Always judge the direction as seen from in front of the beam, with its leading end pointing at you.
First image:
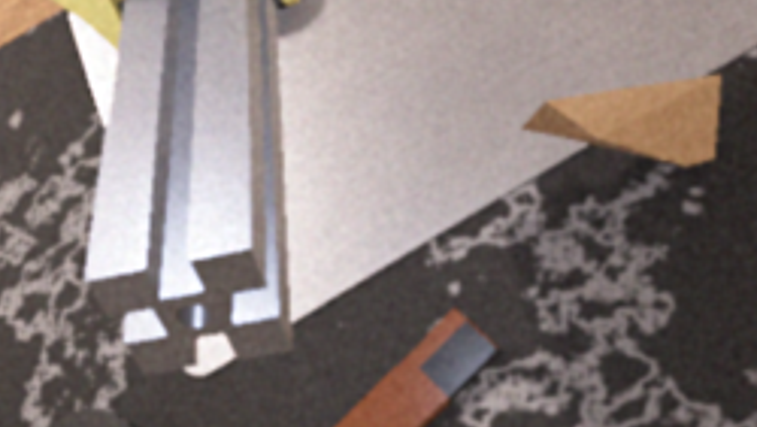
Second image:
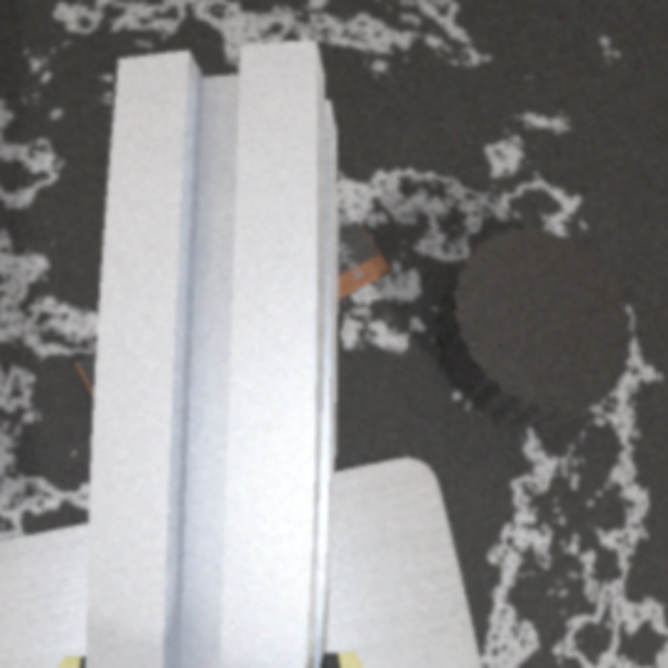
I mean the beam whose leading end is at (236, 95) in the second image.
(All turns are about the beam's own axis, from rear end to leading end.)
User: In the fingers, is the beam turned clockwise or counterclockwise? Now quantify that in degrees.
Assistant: Clockwise, 14 deg
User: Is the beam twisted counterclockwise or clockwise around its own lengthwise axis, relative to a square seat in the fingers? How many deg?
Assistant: Clockwise, 14 deg
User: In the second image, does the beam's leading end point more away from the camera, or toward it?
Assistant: Away
